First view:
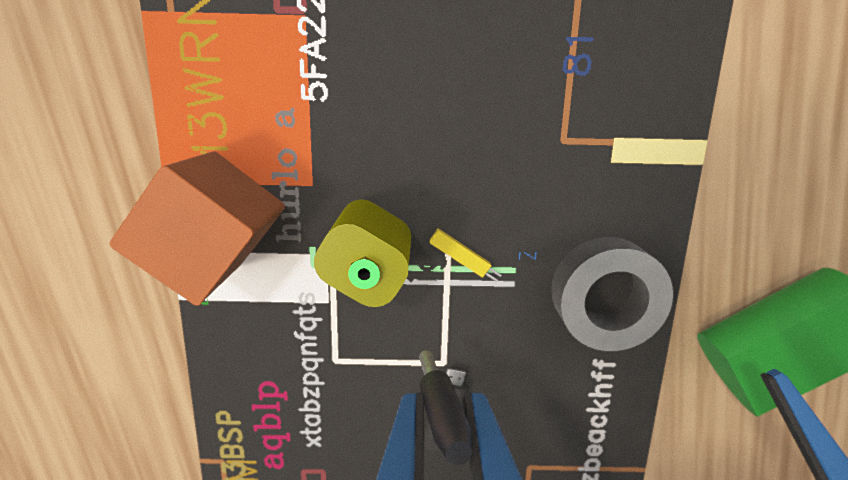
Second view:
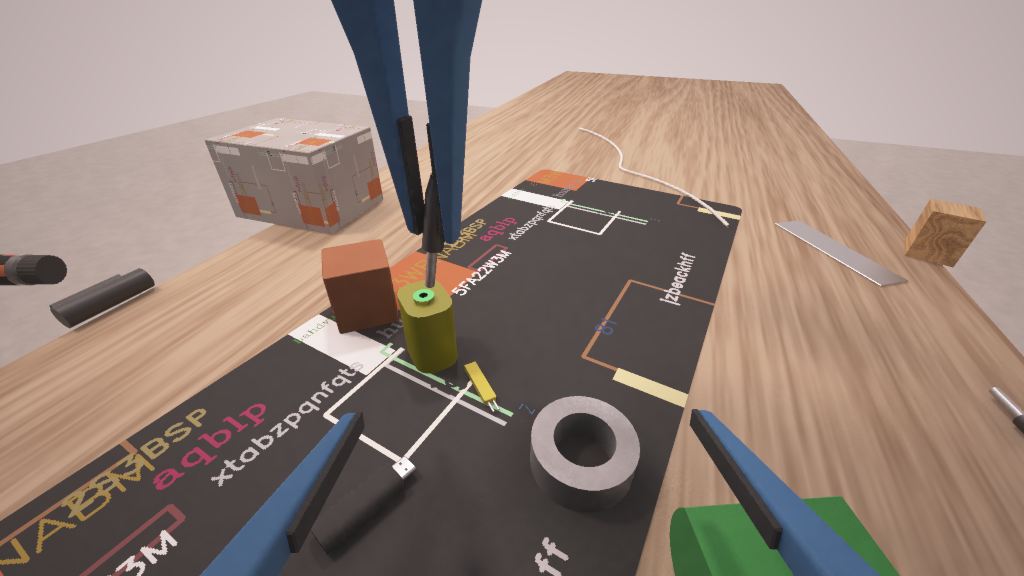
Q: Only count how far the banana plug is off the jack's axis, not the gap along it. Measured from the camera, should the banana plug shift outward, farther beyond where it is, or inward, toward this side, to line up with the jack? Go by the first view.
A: Inward
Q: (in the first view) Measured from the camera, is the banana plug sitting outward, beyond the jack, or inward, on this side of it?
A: Outward
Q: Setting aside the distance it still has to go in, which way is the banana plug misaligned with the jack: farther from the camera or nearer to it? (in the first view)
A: Farther
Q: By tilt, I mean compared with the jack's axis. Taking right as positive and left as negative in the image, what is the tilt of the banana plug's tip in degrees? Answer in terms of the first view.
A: -7°
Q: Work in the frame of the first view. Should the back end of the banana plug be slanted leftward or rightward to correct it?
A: It should be slanted leftward.
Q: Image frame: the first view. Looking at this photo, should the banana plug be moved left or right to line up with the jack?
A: It should be moved left.
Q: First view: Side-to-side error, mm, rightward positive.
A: 22 mm
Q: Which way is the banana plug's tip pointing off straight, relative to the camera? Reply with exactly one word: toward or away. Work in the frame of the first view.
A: away
